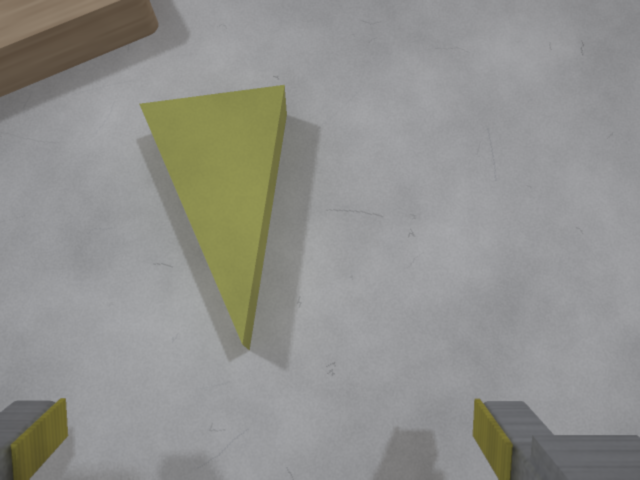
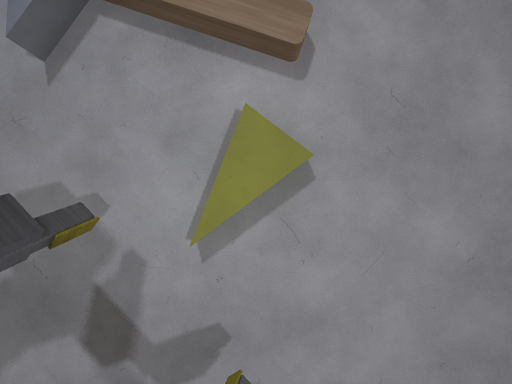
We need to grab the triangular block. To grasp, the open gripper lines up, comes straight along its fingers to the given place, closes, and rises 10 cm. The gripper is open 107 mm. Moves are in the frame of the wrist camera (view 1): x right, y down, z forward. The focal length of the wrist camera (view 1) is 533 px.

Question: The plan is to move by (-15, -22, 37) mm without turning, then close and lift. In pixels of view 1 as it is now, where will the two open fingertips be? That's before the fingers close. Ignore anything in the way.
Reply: (76, 312) and (398, 313)

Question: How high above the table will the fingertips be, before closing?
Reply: 15 mm

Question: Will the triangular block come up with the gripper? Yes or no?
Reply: Yes

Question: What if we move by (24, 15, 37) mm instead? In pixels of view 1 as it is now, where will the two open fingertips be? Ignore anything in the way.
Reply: (192, 425) and (512, 425)
